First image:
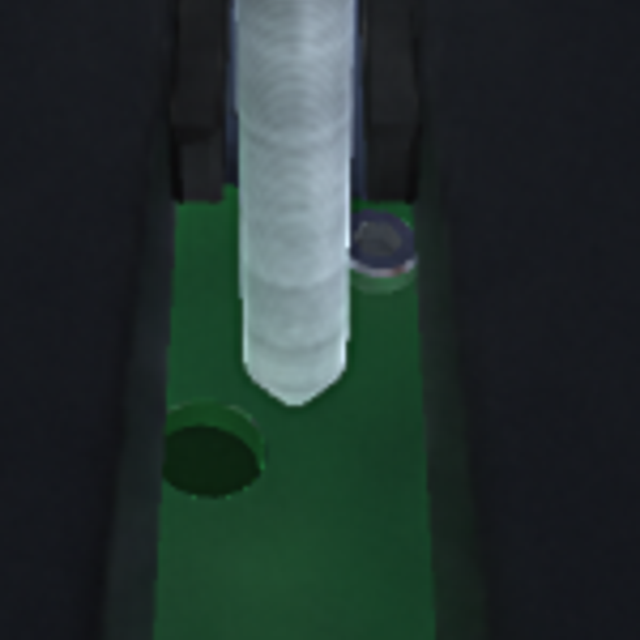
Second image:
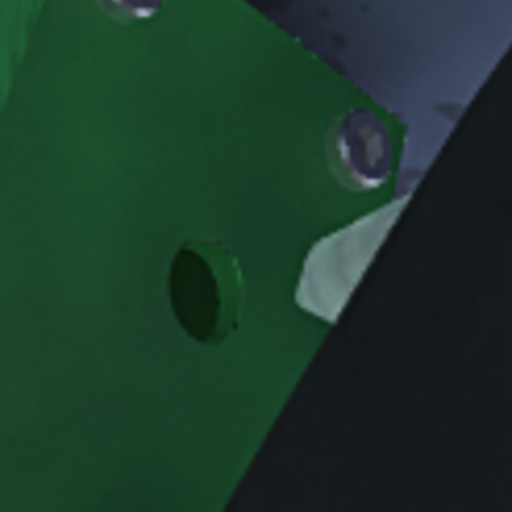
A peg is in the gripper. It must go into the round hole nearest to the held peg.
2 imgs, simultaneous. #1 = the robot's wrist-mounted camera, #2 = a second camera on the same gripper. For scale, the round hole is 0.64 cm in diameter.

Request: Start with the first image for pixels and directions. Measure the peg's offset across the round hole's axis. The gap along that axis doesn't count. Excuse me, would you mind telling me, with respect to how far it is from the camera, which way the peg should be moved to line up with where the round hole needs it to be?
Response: Nearer the camera
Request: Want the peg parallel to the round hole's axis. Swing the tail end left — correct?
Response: no
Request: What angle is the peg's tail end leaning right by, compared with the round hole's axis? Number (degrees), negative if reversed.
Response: -8
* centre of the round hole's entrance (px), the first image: (208,447)
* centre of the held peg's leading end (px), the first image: (294,395)
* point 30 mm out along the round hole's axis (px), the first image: (282,43)
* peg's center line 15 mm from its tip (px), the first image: (294,199)
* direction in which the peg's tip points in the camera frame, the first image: [-0.01, 0.80, 0.60]
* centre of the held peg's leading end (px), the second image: (305,297)
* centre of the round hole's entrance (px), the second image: (207,289)
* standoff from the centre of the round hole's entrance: 5 mm
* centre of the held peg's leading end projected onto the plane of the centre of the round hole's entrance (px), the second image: (251,315)
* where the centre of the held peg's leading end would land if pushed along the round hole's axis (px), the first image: (282,451)
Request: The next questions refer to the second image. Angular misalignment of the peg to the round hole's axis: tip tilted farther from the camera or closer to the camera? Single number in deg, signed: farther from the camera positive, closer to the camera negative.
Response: +6
